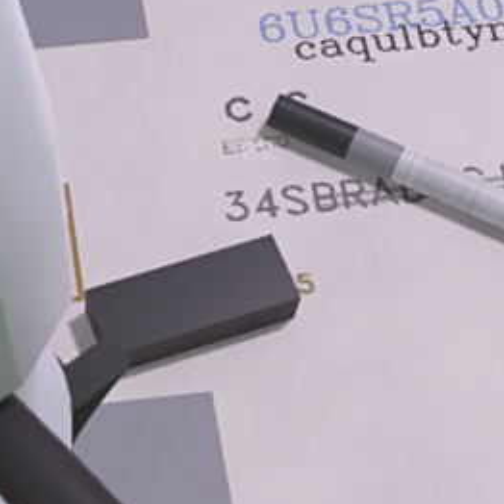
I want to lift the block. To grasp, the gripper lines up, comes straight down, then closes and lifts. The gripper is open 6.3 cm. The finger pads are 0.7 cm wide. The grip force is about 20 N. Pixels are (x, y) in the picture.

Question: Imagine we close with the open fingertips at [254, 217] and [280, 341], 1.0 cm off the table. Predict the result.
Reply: It's held firmly, and lifts cleanly.
